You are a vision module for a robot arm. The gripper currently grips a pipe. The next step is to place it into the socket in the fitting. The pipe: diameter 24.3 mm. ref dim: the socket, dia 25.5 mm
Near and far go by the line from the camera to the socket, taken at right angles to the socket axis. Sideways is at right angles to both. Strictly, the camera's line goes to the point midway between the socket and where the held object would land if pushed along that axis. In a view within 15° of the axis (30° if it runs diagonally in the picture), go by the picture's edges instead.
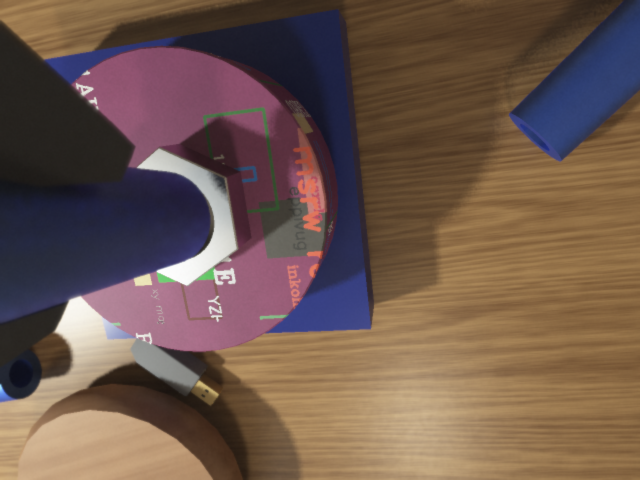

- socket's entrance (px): (173, 219)
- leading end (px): (165, 218)
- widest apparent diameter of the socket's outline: 88 px
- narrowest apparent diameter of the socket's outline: 77 px
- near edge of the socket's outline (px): (209, 202)
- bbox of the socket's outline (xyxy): [133, 176, 214, 260]
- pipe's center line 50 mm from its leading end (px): (12, 234)
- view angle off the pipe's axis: 26°
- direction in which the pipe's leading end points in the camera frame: [0.14, -0.09, 0.99]
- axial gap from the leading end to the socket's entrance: 15.8 mm
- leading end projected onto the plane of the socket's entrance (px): (191, 206)
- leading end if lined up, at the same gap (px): (145, 232)
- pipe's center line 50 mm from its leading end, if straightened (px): (11, 289)
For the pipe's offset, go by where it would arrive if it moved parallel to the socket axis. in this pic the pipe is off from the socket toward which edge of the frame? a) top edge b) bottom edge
a
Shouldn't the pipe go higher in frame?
No
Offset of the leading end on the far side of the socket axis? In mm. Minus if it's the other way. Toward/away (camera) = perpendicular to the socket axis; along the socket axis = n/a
-7.1
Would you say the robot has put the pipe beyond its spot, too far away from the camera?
No
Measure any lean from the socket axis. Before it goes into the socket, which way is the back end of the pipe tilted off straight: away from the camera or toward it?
The back end is tilted 6° toward the camera.
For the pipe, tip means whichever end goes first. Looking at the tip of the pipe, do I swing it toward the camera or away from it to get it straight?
Toward
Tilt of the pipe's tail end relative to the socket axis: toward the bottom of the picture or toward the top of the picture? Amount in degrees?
up, 8°
